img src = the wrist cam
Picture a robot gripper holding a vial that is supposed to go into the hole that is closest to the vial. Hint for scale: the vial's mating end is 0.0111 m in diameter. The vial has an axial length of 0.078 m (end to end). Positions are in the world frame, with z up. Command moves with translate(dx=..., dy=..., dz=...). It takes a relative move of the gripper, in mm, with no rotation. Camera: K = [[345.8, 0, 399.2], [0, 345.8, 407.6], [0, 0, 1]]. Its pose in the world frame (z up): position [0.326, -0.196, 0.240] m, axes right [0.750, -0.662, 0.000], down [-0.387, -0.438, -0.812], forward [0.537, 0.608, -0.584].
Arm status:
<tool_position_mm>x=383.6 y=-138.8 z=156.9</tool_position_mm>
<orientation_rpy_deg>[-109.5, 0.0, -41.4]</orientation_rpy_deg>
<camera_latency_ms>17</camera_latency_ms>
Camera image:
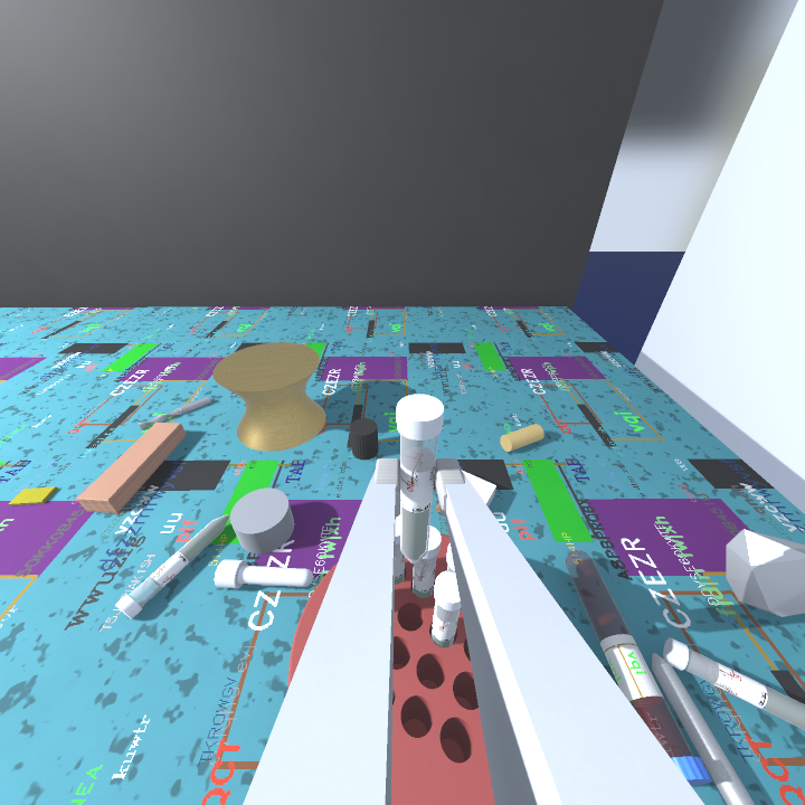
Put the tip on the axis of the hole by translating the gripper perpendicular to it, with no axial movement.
translate(dx=0.1, dy=0.4, dz=0.0)
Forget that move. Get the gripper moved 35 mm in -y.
translate(dx=0.0, dy=-35.0, dz=0.0)
